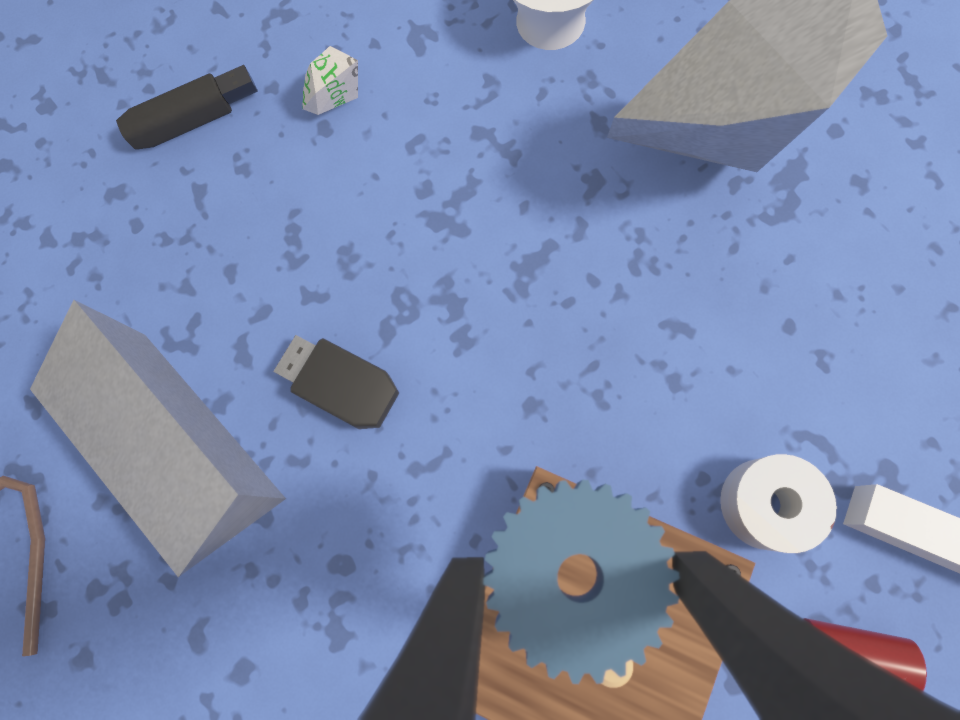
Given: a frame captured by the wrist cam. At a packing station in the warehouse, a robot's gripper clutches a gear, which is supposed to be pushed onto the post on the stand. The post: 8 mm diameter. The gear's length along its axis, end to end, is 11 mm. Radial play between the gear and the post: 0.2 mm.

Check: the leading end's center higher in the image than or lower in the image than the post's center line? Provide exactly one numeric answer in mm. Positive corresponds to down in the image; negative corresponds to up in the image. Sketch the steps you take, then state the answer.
Leading end at [575, 573], post at [613, 666]
Gap along the axis ≈ 1.4 mm
Pushed straight on, it lands at [574, 572]
Its miss has a component of 93.9 px up in the image
Scale that way ≈ 5.43 px/mm
Offset = 93.9 / 5.43 = 17.3 mm
So: -17.3
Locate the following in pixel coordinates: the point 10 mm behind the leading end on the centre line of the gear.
[579, 577]
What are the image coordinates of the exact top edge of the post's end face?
[612, 651]
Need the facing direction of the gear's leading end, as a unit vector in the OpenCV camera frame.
[0.05, 0.24, 0.97]
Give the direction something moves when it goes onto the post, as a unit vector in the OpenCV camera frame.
[0.05, 0.24, 0.97]
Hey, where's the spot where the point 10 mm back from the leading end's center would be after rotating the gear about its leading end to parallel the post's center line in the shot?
[579, 577]
